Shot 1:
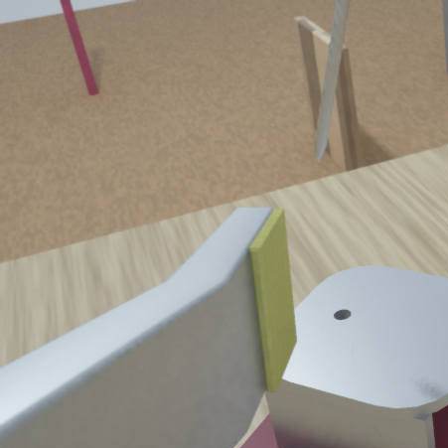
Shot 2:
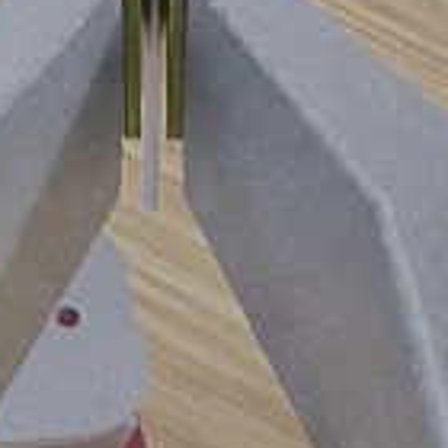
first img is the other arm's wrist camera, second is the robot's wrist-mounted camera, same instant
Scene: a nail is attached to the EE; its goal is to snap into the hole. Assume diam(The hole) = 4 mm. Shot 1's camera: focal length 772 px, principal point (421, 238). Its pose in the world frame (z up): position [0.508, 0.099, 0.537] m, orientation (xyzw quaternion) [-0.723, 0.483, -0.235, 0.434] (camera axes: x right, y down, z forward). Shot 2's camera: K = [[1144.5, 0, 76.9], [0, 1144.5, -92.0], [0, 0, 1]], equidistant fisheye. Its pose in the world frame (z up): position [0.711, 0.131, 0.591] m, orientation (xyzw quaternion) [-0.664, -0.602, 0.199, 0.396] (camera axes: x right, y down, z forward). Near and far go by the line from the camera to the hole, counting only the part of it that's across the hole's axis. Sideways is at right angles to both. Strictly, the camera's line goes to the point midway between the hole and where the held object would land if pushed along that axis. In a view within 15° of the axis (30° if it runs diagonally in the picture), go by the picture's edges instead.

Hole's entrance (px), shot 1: (342, 314)
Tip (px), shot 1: (317, 162)
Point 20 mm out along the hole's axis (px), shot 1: (329, 238)
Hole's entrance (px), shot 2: (67, 317)
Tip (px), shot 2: (151, 212)
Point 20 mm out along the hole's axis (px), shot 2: (96, 248)
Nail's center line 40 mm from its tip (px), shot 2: (154, 35)
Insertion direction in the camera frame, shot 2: [-0.21, 0.77, 0.61]
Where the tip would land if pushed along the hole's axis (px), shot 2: (93, 340)
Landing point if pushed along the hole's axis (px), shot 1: (340, 300)

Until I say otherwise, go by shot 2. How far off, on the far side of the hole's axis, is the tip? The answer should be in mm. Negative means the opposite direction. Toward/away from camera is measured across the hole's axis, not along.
-2.2

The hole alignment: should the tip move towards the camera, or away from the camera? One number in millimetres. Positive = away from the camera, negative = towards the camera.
+2.2

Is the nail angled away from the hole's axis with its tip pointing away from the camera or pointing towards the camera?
Away

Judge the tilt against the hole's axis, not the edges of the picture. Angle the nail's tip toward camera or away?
toward

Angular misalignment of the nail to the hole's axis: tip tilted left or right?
Right

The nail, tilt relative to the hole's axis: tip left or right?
Right

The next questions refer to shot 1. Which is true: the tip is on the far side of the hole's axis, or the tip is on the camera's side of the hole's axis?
Far side
